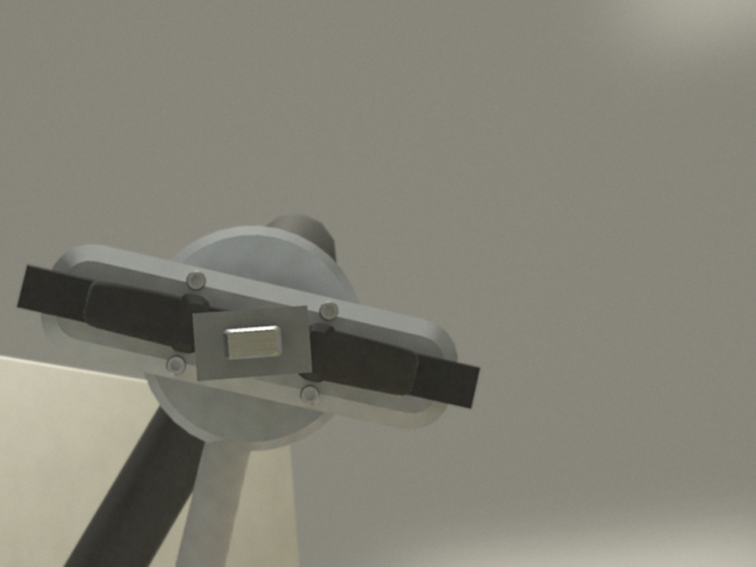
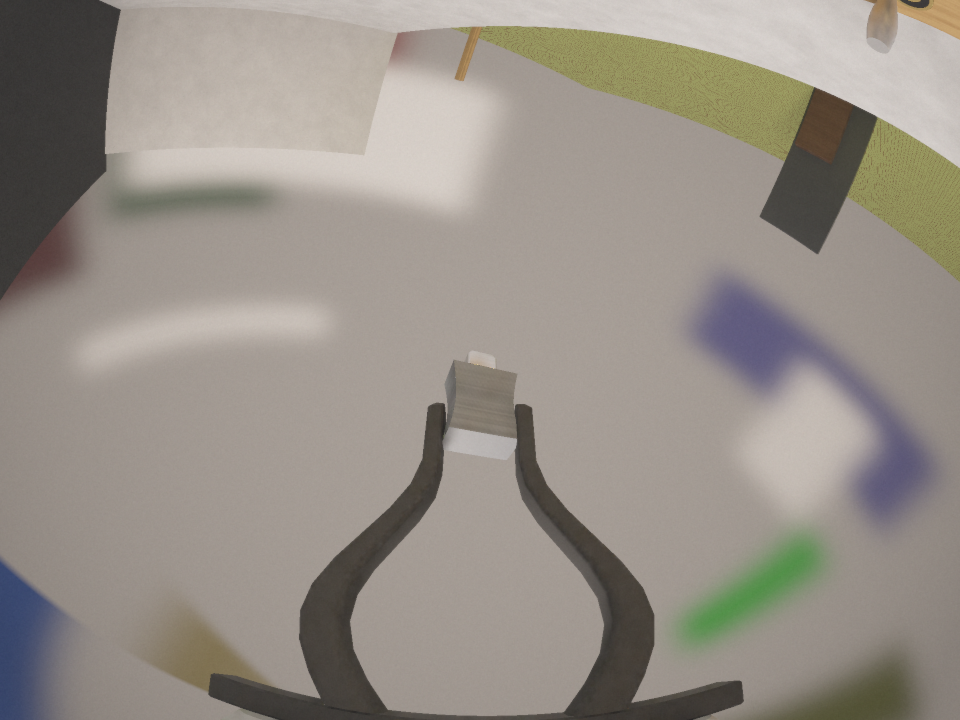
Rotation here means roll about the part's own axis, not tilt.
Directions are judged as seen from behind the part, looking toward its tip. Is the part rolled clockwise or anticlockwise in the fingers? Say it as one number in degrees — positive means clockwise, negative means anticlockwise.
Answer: 17
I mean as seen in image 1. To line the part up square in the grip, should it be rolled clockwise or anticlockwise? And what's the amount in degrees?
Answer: clockwise, 17°
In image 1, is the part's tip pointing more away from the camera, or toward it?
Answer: toward
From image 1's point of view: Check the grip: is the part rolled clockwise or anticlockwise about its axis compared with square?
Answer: anticlockwise
